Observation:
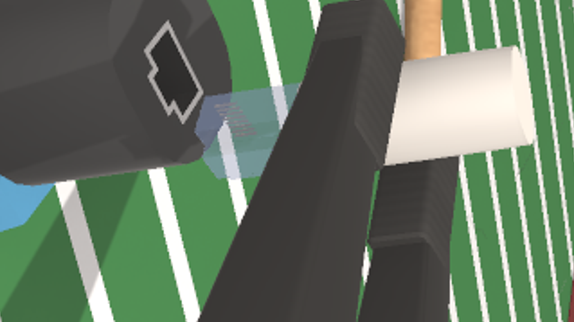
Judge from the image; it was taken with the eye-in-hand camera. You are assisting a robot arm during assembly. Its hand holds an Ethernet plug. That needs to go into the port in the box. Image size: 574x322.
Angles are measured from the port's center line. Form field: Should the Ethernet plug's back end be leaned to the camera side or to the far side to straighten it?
The back end should be leaned 2° to the camera side.

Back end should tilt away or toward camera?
toward

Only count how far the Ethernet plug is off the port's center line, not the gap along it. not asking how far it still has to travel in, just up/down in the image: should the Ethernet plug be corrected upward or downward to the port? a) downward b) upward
b

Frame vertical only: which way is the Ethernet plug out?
Toward the bottom

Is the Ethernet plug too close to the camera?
Yes.

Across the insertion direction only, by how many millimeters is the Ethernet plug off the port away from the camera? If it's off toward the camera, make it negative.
-13 mm

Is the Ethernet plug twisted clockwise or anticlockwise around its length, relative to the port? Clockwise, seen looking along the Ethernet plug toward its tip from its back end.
Anticlockwise

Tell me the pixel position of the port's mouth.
x=175, y=72

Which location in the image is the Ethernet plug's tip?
x=216, y=139

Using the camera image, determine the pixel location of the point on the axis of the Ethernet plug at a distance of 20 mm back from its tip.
x=347, y=120

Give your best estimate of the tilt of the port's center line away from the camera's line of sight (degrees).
60

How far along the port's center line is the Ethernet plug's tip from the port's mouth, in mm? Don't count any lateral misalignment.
13 mm

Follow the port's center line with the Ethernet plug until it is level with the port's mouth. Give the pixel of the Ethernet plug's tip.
x=138, y=150
